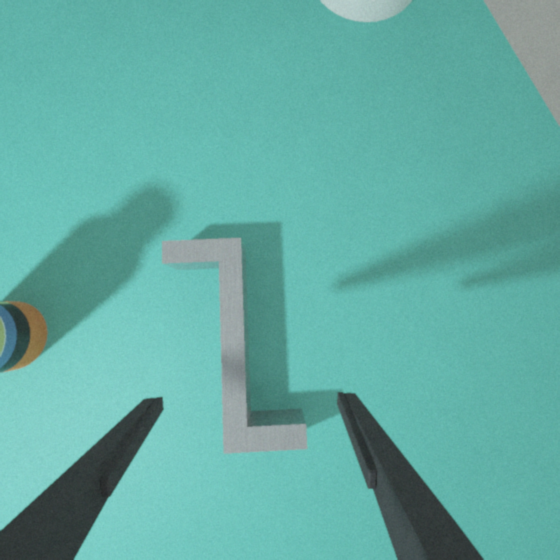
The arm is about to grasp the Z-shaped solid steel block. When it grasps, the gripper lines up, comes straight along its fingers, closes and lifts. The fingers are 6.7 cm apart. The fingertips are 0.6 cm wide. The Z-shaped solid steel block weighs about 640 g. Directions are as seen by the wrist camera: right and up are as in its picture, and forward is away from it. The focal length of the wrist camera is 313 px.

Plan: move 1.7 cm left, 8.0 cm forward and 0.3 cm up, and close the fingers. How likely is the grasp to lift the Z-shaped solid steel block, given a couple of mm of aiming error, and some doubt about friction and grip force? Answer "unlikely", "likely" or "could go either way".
likely
